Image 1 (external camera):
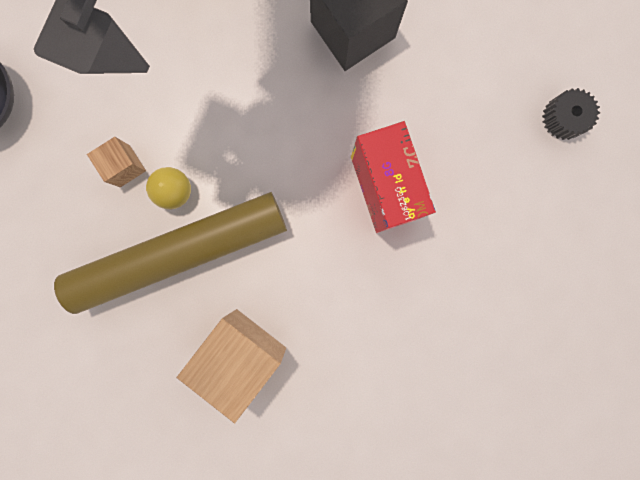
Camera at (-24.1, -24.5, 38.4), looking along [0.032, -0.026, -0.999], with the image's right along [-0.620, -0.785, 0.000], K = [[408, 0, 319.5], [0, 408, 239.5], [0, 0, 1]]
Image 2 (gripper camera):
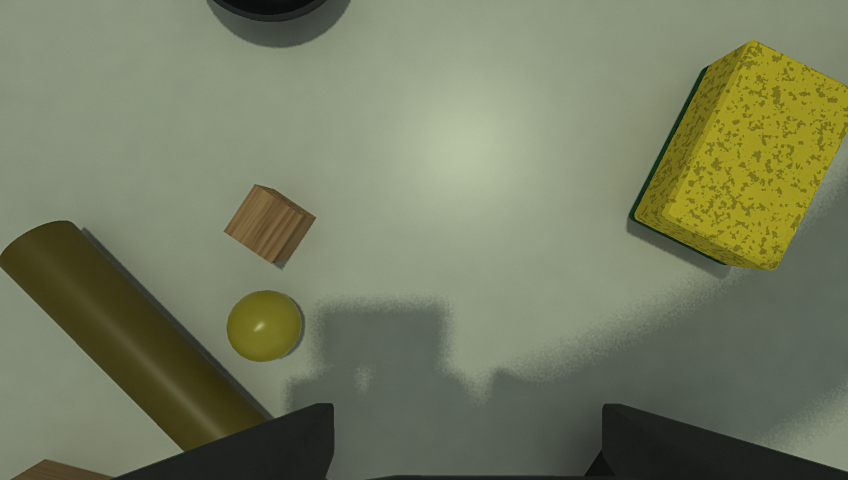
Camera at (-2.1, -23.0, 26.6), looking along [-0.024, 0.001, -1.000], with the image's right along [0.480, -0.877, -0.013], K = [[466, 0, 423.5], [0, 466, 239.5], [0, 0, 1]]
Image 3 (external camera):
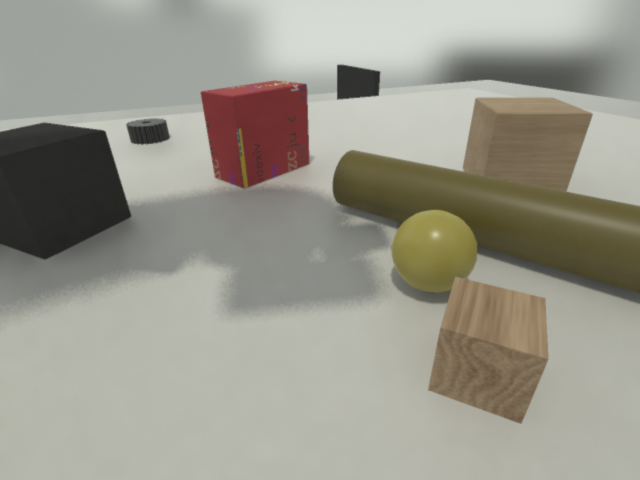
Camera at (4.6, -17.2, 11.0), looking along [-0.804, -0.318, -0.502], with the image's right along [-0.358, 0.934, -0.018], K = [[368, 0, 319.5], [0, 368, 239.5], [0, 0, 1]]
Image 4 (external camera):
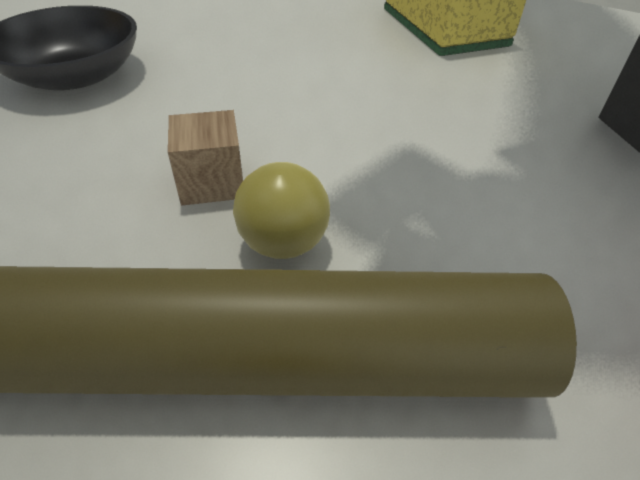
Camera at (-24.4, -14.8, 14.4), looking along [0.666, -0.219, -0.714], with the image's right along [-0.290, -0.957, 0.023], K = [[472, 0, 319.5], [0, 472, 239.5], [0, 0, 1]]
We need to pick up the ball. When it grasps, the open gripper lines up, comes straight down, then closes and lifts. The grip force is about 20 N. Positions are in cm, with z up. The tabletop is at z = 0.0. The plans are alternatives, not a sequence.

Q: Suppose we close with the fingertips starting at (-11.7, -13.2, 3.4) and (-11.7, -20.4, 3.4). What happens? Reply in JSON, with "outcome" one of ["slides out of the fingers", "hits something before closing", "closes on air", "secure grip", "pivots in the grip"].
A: {"outcome": "slides out of the fingers"}

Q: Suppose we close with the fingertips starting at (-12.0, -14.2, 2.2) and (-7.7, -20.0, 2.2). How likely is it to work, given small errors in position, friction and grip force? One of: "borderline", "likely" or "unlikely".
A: likely

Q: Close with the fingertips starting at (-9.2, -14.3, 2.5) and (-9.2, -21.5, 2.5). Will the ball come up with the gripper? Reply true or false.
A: false

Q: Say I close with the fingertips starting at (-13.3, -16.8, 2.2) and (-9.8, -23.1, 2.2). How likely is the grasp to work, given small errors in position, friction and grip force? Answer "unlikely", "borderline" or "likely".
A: unlikely

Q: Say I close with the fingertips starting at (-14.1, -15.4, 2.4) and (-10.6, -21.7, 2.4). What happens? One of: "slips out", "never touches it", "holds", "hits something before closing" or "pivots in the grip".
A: hits something before closing

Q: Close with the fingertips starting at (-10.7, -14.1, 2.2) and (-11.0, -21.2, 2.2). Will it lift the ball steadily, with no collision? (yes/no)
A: yes

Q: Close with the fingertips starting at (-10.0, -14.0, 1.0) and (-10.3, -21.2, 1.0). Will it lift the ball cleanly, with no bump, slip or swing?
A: Yes.
